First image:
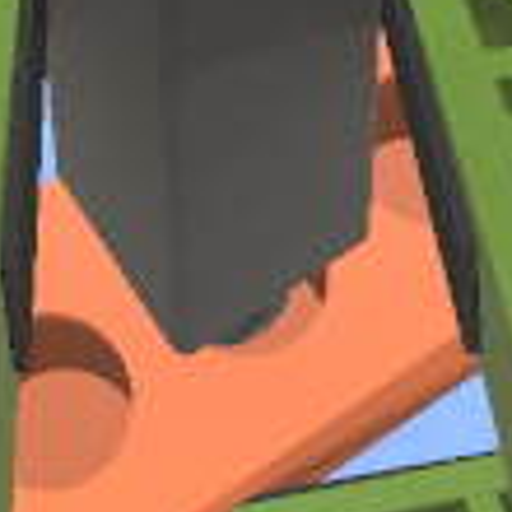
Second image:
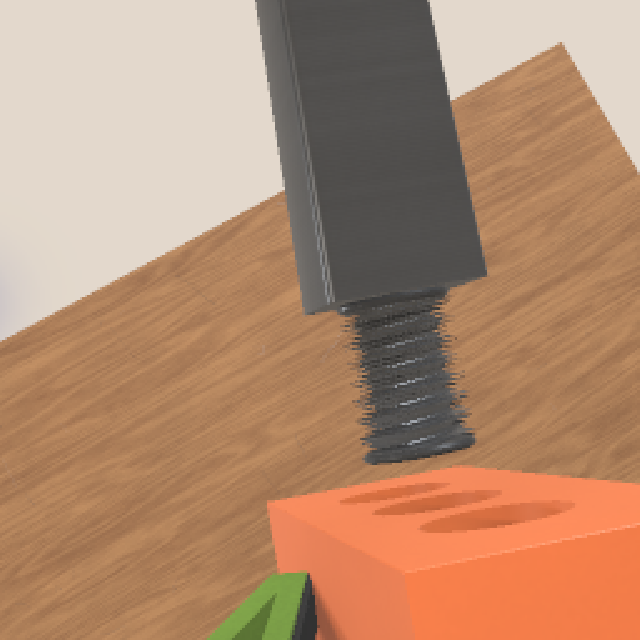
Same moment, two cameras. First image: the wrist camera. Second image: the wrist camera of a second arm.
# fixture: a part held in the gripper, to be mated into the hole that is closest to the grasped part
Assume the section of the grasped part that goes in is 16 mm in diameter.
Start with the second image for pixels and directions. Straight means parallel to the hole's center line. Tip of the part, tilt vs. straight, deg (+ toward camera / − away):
-2°
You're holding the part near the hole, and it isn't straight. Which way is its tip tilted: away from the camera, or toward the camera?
away
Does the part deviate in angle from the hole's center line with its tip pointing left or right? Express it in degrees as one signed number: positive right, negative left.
1
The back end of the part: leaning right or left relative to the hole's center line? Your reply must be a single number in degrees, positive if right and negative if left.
-1
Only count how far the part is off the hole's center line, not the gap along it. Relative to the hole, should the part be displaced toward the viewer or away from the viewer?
Toward the viewer
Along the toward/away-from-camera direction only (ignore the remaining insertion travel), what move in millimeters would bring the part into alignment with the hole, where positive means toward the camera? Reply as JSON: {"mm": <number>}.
{"mm": 3.5}
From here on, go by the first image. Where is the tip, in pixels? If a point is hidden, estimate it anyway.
(211, 270)
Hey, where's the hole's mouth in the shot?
(242, 269)
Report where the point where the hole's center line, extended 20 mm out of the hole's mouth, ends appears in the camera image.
(236, 203)
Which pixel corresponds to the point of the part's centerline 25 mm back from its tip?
(209, 184)
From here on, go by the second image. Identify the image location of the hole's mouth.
(437, 502)
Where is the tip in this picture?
(420, 453)
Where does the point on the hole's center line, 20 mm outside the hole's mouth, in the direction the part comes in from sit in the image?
(411, 352)
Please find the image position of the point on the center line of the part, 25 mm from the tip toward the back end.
(387, 271)
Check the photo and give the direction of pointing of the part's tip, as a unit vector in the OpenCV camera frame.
[0.18, 0.98, 0.02]
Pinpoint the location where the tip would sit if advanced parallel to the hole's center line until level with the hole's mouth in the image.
(429, 500)
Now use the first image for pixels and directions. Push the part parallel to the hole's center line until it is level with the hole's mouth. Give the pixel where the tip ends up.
(214, 289)
